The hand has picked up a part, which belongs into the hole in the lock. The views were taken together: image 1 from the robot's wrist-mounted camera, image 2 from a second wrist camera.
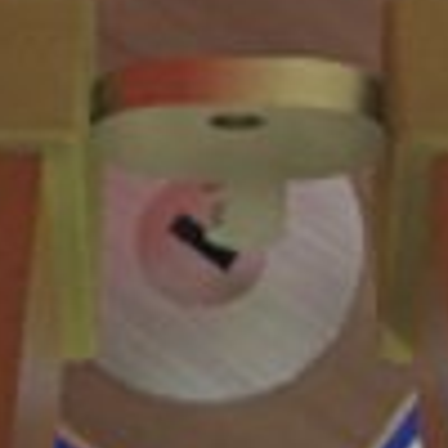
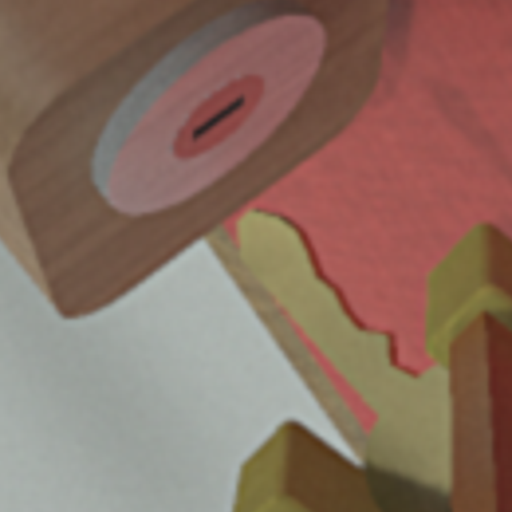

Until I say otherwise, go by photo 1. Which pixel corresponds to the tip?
(246, 237)
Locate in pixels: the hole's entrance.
(203, 241)
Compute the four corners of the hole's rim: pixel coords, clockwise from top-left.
(181, 210), (241, 253), (225, 273), (165, 230)
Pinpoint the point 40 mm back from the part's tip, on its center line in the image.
(237, 108)
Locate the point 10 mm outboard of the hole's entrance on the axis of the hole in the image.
(199, 217)
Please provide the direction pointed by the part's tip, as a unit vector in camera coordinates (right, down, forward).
[0.01, 0.39, 0.92]
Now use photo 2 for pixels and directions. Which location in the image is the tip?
(248, 216)
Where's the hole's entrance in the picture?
(218, 117)
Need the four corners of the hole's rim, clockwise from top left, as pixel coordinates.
(192, 130), (243, 93), (244, 103), (193, 140)
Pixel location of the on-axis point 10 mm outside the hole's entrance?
(276, 181)
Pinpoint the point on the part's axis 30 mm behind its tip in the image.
(432, 423)
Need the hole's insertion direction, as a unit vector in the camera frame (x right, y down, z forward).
[-0.66, -0.70, 0.28]
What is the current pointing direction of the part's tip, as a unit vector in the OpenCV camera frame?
[-0.66, -0.70, 0.28]
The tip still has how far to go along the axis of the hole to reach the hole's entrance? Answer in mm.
11.0 mm
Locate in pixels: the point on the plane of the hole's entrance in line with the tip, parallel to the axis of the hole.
(185, 144)
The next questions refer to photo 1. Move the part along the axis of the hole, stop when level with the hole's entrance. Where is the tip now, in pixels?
(248, 263)
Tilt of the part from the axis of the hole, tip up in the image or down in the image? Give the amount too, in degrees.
0.0°
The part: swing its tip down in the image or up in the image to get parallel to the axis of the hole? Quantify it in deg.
0.0°
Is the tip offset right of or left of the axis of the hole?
Right
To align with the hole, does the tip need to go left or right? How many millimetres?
Left, 4.3 mm
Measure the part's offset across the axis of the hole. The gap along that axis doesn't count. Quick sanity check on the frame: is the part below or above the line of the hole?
Below
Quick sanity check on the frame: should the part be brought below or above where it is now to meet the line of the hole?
Above
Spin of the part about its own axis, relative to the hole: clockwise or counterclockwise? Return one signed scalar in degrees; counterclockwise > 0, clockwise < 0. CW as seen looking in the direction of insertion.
36.5
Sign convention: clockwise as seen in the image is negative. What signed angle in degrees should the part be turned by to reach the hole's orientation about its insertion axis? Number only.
-36.5
